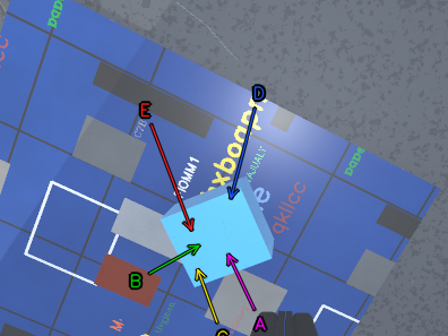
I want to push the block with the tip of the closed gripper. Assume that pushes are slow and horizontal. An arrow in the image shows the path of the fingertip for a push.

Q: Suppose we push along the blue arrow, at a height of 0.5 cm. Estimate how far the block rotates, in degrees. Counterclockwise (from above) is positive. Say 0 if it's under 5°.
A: -8
